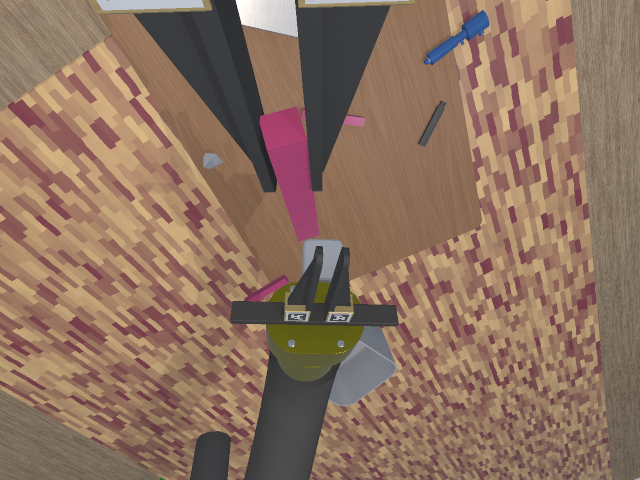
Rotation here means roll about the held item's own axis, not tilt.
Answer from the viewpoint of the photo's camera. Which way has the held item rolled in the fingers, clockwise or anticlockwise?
Anticlockwise
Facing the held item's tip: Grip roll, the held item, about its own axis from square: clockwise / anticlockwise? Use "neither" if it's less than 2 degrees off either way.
Clockwise
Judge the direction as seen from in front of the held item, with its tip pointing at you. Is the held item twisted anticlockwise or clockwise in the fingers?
Clockwise
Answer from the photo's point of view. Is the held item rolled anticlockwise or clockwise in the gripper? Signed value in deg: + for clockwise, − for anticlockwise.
-15
